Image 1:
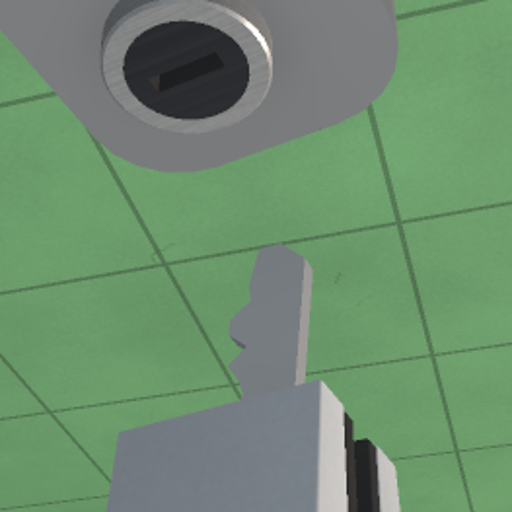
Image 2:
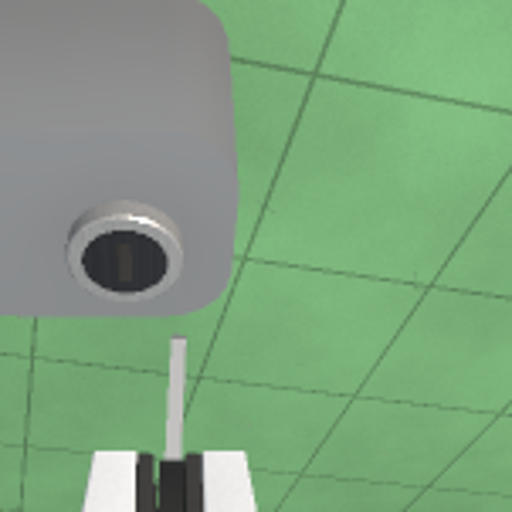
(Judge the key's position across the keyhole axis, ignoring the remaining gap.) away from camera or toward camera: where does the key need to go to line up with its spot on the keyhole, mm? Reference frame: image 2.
away from camera, 7.1 mm
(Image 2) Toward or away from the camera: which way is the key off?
Toward the camera
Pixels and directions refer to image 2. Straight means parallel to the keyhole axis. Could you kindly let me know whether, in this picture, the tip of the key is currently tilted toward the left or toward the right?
The tip is tilted toward the right.
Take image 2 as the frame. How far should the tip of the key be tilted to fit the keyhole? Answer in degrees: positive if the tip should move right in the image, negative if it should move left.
-3°
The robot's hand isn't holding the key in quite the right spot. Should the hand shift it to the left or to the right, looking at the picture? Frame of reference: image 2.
It should shift it to the left.
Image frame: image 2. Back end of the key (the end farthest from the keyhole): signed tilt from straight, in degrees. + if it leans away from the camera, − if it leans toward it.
4°
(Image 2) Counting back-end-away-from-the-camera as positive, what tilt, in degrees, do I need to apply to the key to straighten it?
-4 degrees
